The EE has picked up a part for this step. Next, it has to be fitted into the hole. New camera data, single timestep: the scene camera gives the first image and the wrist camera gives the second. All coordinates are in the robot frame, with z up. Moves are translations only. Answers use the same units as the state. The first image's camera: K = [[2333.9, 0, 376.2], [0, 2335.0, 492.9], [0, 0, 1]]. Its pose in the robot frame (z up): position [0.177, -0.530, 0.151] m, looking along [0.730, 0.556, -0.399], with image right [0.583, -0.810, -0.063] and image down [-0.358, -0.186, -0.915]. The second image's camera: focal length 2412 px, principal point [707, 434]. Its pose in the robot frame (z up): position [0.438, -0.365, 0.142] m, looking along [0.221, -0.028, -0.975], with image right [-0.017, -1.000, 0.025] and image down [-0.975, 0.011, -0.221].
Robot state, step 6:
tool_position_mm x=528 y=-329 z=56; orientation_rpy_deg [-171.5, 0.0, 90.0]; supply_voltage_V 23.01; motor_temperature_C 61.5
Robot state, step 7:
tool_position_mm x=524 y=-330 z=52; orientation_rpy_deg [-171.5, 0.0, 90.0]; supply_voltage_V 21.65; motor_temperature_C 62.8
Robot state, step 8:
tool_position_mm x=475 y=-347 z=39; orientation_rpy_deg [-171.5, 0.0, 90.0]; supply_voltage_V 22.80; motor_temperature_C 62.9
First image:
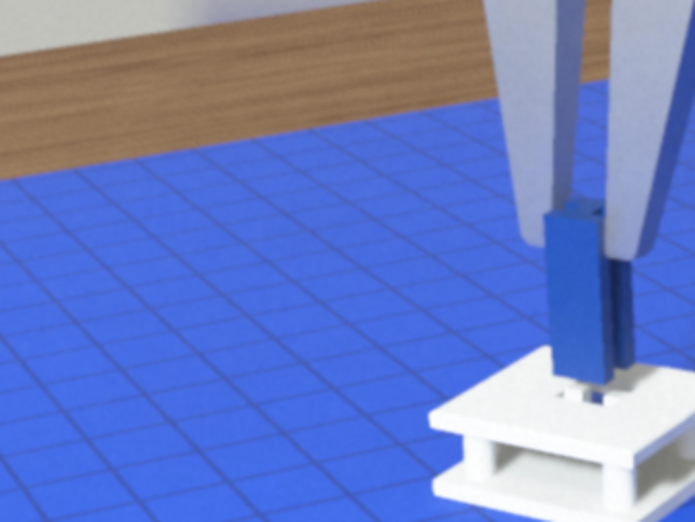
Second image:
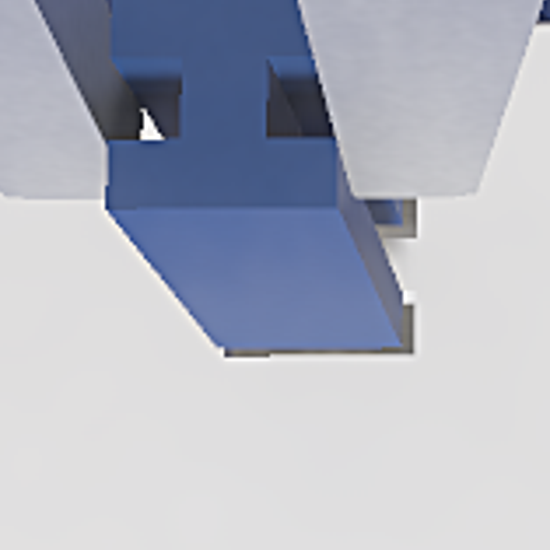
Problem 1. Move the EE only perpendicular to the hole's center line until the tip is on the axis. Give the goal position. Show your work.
Now at x=475 y=-347 z=39
Move by x=1 y=0 z=0
x: 475 + 1 = 476
y: -347 + 0 = -347
z: 39 + 0 = 39
So: x=476 y=-347 z=39
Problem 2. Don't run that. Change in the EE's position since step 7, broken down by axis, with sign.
x=-49 y=-17 z=-13
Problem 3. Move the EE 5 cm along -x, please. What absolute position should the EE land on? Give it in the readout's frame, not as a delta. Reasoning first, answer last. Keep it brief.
Now at x=475 y=-347 z=39
Move by x=-50 y=0 z=0
x: 475 - 50 = 425
y: -347 + 0 = -347
z: 39 + 0 = 39
So: x=425 y=-347 z=39
